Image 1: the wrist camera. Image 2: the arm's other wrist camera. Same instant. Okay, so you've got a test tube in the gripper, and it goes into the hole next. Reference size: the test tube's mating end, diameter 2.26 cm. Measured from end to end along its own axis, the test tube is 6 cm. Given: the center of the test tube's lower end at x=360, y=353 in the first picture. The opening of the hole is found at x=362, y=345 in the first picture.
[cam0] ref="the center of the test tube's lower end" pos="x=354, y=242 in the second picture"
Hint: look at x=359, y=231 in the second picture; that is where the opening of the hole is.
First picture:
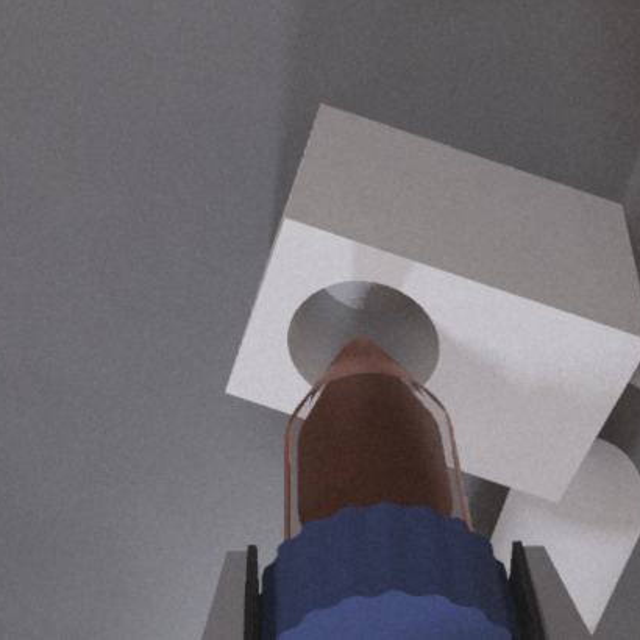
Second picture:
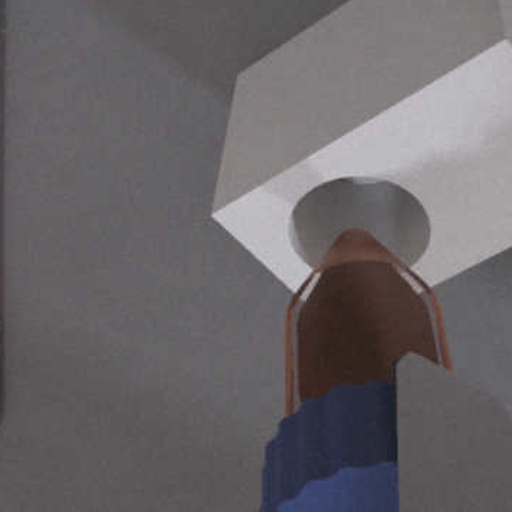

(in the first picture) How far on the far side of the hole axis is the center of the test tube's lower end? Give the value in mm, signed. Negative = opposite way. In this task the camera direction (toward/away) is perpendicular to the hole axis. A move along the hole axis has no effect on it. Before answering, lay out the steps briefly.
The first picture: leading end at x=360, y=353, hole at x=362, y=345
The second picture: leading end at x=354, y=242, hole at x=359, y=231
Let g be the gap along the axis, d the offset away from the first picture's camera, and s the offset to the right in the first picture
s ≈ -0.1 mm
In the first picture it looks 1.1 mm out along the axis: 0.58 g + 0.81 d = 1.1
In the second picture it looks -0.7 mm across the axis (right is positive): 0.75 d + 0.66 s = -0.7
Solving: g = 3.1 mm, d = -0.8 mm
=> -0.8

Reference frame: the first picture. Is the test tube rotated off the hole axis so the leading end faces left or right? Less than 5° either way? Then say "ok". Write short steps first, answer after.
Leading end at x=360, y=353
50 mm back along its center line: x=385, y=614
If it were straight, that would be at x=318, y=615
The difference has a component of 65.2 px right
At about 9.02 px/mm, that's 65.2 / 9.02 = 7.2 mm
Its back end leans asin(7.2 / 50) = 8° that way, so its leading end points left
=> left

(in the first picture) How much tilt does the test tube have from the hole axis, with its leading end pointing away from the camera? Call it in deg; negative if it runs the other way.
2
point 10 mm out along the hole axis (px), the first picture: x=356, y=385
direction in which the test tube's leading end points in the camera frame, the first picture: [0.00, -0.48, 0.88]
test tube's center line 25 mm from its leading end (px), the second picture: x=365, y=345
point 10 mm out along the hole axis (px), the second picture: x=358, y=274
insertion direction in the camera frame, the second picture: [0.07, -0.59, 0.81]
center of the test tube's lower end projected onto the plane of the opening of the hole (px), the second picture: x=354, y=229
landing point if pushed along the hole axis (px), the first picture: x=362, y=340
